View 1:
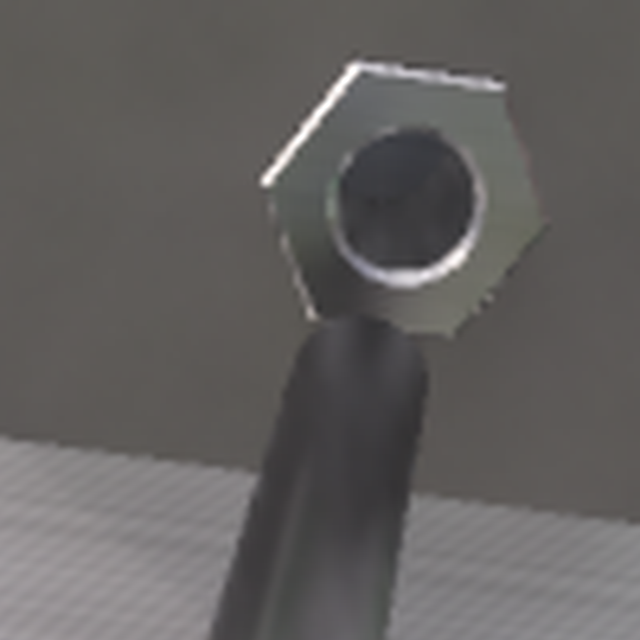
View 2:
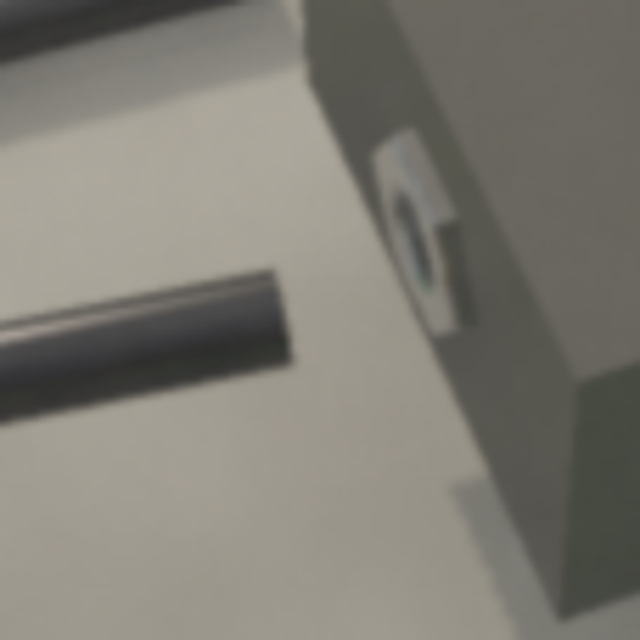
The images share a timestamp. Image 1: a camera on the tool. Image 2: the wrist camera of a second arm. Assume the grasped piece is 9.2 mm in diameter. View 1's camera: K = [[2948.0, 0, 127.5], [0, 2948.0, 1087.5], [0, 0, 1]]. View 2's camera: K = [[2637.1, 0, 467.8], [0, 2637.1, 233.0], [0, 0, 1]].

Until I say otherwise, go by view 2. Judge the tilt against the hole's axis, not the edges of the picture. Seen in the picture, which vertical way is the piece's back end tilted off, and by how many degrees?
Up, 7°
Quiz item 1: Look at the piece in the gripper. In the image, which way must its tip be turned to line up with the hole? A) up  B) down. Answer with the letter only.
A
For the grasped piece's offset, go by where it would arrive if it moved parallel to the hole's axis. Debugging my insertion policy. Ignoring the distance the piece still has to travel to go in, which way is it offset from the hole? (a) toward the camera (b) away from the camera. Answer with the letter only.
b
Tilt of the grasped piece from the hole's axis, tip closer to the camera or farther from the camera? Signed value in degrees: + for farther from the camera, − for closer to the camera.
-4
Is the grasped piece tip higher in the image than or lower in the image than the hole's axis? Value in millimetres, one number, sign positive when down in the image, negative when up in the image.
3.0
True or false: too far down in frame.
True
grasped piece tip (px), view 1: (359, 383)
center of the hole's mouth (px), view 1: (406, 205)
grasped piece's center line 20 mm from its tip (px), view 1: (337, 474)
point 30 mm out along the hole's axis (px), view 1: (447, 329)
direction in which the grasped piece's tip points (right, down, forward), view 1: [0.13, -0.49, 0.86]
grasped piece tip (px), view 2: (283, 317)
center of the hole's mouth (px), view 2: (412, 239)
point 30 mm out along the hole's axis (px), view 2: (83, 345)
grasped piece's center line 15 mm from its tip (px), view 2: (118, 350)
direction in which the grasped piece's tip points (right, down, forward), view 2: [0.97, -0.19, 0.15]
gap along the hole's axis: 11.6 mm
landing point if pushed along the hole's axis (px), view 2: (403, 278)
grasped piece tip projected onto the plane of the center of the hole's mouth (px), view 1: (347, 334)
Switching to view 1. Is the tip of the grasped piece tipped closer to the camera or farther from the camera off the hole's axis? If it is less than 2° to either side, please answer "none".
farther
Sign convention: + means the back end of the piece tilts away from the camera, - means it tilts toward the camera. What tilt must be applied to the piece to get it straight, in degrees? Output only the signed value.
+3
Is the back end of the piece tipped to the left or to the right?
left
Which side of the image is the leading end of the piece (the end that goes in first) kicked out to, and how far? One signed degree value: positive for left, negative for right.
-7°
